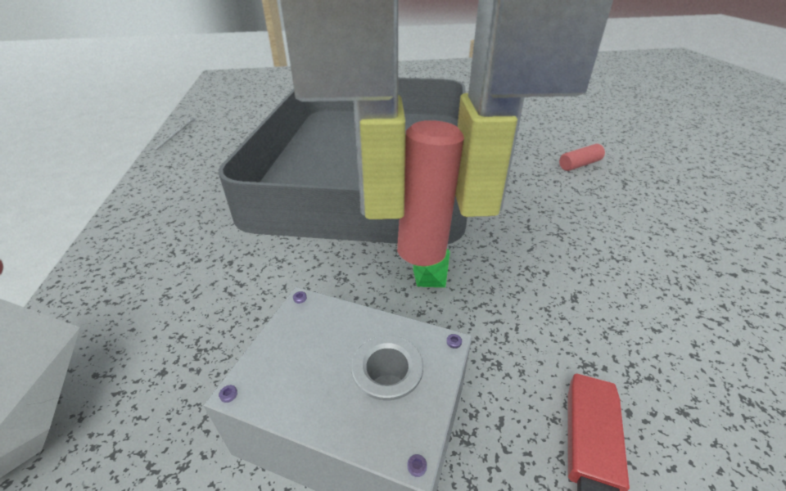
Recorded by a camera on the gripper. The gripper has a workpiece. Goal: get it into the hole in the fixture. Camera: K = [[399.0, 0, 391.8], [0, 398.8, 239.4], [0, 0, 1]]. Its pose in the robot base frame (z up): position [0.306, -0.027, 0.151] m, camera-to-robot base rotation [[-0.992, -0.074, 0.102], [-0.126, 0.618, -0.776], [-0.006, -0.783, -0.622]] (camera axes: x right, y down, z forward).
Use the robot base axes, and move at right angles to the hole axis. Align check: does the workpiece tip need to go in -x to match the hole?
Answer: No

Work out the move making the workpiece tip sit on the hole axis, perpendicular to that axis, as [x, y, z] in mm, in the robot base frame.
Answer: [8.9, 10.2, 0.0]

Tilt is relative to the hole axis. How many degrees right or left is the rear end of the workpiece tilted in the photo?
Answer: 3° right.

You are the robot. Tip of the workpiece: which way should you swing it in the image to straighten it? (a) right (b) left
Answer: a

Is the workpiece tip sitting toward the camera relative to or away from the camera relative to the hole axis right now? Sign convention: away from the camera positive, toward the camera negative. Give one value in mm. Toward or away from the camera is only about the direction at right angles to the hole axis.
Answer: 9.3

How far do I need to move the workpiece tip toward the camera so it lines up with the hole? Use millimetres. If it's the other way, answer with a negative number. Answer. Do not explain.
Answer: 9.3

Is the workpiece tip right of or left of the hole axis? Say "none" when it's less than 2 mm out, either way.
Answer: Right

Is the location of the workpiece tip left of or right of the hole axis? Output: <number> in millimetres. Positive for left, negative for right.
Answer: -9.8

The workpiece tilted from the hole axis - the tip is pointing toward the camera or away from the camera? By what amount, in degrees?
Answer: 4° toward

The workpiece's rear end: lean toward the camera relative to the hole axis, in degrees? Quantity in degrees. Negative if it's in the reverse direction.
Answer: -4

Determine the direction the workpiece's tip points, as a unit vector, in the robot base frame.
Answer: [0.05, 0.07, -1.00]
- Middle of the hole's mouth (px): (387, 363)
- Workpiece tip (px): (421, 254)
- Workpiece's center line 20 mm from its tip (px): (428, 192)
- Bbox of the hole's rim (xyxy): [366, 345, 408, 382]
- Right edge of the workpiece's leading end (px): (440, 255)
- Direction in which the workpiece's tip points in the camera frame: [-0.05, 0.82, 0.57]
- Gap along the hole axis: 40.0 mm
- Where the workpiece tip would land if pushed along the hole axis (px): (416, 341)
